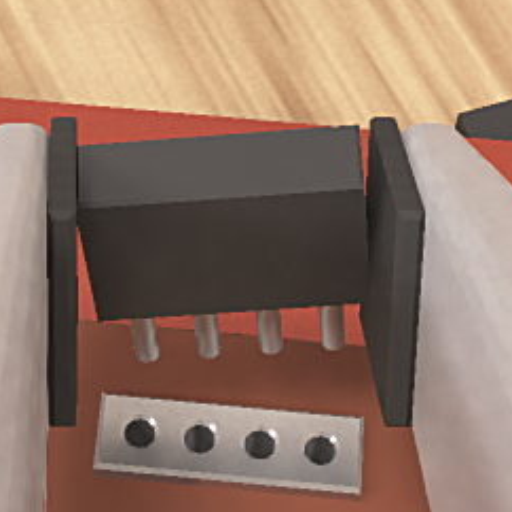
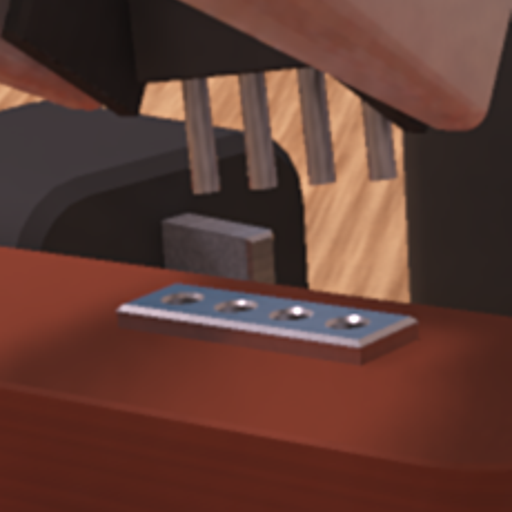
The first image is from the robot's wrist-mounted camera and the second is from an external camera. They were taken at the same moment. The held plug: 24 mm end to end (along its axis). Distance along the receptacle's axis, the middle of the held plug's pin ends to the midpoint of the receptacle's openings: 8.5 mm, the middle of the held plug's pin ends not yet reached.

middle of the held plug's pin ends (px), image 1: [240, 346]
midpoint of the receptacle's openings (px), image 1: [229, 440]
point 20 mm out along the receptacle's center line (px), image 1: [243, 323]
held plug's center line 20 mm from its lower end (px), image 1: [220, 194]
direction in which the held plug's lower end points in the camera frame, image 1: [0.12, 0.64, 0.76]
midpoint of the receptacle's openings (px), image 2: [263, 310]
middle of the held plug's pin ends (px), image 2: [293, 185]
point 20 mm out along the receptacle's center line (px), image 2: [246, 45]
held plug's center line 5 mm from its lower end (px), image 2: [285, 118]
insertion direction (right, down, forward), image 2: [0.11, 0.95, 0.30]
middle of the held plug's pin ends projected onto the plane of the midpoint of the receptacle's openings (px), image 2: [299, 295]
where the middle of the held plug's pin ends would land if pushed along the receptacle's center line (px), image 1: [234, 394]
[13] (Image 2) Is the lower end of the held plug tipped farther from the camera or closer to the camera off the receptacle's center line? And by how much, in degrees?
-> closer, 9°
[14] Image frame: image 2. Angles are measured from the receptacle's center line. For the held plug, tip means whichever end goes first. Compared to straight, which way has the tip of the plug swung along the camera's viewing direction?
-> Toward the camera
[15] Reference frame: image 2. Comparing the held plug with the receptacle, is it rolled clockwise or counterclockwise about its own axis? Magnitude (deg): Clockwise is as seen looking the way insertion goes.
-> counterclockwise, 6°
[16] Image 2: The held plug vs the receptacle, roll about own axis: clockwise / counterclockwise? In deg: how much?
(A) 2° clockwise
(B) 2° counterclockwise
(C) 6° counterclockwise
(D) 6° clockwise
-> C
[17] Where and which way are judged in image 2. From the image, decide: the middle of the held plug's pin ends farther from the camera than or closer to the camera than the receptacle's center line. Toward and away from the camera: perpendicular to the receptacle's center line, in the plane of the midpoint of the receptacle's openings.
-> farther
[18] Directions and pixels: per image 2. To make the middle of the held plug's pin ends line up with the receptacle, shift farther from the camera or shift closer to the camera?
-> closer
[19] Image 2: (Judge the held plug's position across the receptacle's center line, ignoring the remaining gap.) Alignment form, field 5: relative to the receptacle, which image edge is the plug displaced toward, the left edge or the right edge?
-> Right edge
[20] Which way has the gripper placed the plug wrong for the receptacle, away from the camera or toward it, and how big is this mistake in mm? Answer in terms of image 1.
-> Away from the camera, 4 mm.
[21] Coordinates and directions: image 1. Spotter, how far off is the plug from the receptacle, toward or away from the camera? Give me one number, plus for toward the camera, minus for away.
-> -4 mm
